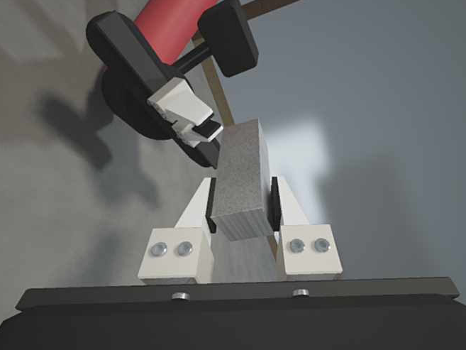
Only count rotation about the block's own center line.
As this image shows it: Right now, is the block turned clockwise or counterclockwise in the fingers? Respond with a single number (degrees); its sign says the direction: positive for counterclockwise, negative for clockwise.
16
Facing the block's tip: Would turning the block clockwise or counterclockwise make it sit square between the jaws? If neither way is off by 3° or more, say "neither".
Counterclockwise
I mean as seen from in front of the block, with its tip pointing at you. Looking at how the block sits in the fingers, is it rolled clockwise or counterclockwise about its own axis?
Clockwise
